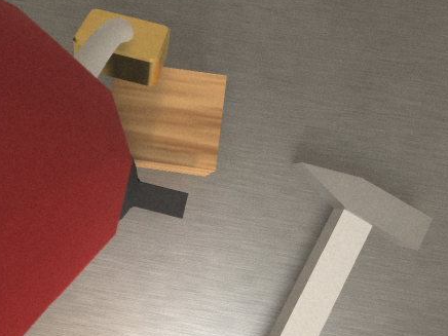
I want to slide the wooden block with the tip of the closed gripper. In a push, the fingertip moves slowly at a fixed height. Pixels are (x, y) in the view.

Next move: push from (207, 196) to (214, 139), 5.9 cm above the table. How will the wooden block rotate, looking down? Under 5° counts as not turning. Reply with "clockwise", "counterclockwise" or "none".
counterclockwise
